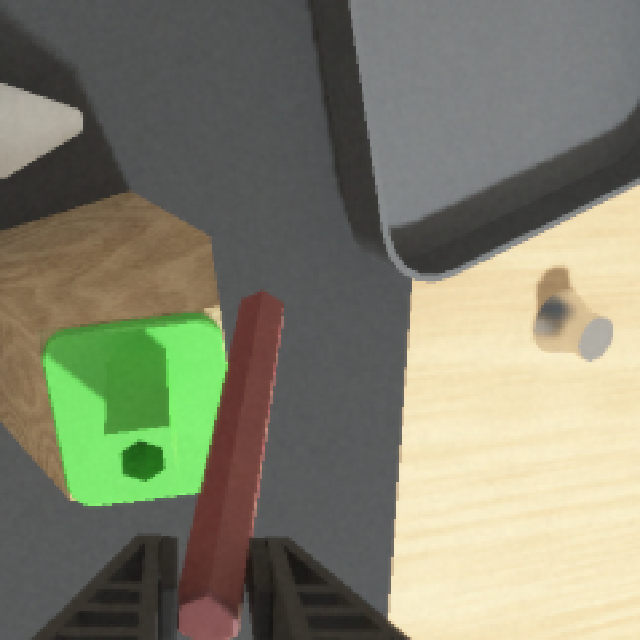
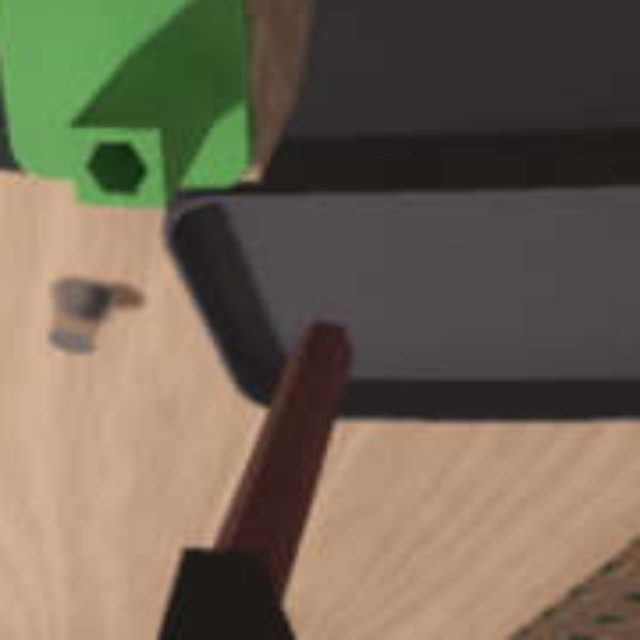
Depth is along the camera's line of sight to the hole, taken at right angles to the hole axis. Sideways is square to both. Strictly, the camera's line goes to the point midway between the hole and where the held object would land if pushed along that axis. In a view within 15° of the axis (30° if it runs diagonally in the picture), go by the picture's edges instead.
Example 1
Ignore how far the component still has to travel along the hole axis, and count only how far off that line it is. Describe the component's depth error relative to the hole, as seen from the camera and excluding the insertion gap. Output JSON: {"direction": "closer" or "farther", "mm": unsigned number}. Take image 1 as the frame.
{"direction": "closer", "mm": 32.5}

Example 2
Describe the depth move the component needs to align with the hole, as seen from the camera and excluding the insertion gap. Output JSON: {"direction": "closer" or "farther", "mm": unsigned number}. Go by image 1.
{"direction": "farther", "mm": 32.5}

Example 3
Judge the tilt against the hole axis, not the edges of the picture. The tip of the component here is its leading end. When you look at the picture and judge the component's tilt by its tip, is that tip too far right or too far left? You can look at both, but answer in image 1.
The tip is too far right.

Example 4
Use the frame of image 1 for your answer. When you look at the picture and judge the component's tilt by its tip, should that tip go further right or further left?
The tip should go further left.

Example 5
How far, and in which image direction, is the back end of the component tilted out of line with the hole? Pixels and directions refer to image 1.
10° to the left

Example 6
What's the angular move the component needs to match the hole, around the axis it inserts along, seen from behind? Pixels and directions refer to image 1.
9 degrees counterclockwise

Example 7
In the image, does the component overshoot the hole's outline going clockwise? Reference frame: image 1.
Yes.

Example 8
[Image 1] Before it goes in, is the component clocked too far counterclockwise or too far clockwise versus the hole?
clockwise

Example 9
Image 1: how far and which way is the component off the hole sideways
25.7 mm right

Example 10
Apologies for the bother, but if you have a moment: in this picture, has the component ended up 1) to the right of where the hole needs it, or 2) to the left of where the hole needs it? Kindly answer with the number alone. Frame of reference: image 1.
1

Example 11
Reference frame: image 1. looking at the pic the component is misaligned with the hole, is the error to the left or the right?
to the right
